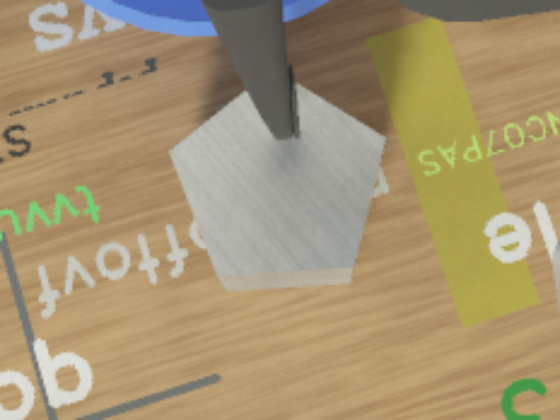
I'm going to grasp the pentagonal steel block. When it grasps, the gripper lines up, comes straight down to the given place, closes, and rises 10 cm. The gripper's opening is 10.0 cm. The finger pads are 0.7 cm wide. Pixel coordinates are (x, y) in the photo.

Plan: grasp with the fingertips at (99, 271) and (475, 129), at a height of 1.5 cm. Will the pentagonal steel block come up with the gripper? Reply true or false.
true
